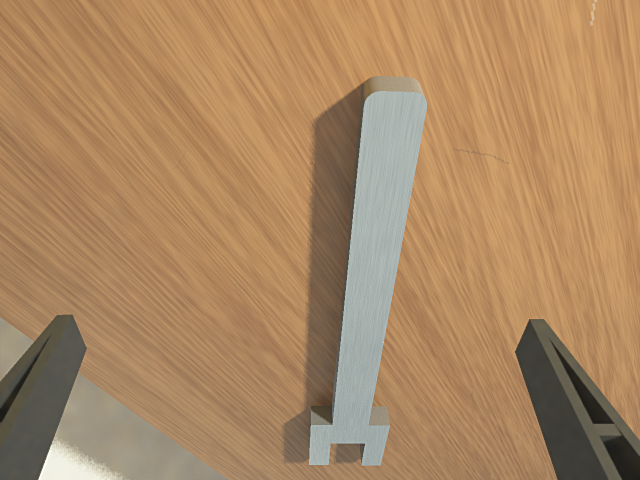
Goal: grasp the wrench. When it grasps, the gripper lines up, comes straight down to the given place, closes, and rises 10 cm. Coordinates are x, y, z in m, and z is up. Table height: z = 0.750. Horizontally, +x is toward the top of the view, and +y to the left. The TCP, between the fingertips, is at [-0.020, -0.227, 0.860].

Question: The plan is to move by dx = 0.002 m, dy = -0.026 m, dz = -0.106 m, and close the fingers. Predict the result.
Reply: It swings in the fingers, since they grip too far from its center of mass.

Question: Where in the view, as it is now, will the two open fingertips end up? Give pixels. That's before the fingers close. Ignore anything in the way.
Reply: [257, 91] and [500, 96]

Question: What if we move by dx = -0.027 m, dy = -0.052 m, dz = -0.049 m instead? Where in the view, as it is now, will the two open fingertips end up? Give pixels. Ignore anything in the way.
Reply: [338, 259] and [618, 262]

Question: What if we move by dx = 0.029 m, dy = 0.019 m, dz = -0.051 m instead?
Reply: [34, 78] and [404, 86]

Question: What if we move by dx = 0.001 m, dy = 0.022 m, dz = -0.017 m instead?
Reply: [4, 267] and [401, 272]

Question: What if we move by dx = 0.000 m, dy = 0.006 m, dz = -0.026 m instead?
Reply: [94, 244] and [463, 249]
